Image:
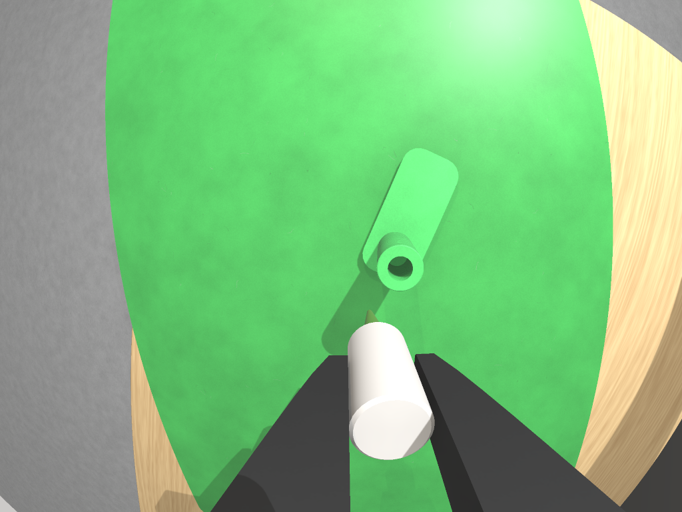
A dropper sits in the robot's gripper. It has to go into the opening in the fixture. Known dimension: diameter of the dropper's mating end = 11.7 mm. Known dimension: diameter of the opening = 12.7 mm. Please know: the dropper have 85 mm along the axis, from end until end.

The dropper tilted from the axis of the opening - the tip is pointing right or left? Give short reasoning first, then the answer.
Tip at (369, 312)
50 mm back along its center line: (379, 364)
If it were straight, that would be at (364, 363)
The difference has a component of 15.1 px right
At about 3.15 px/mm, that's 15.1 / 3.15 = 4.8 mm
Its rear end leans asin(4.8 / 50) = 6° that way, so its tip points left
Final answer: Left
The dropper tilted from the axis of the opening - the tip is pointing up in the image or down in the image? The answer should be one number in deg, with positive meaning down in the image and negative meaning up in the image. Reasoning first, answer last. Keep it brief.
Tip at (369, 312)
50 mm back along its center line: (379, 364)
If it were straight, that would be at (364, 363)
The difference has a component of 0.7 px down in the image
At about 2.76 px/mm, that's 0.7 / 2.76 = 0.3 mm
Its rear end leans asin(0.3 / 50) = 0° that way
Final answer: 0
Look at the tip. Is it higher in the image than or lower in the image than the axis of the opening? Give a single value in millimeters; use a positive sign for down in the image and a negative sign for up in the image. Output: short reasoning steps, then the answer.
Tip at (369, 312), opening at (400, 268)
Gap along the axis ≈ 22.5 mm
Pushed straight in, it lands at (370, 297)
Its miss has a component of 29.7 px down in the image
Scale that way ≈ 1.92 px/mm
Offset = 29.7 / 1.92 = 15.5 mm
Final answer: +15.5
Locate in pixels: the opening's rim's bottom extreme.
(399, 281)
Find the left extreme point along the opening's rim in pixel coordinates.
(387, 268)
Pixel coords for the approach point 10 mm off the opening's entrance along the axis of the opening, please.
(401, 273)
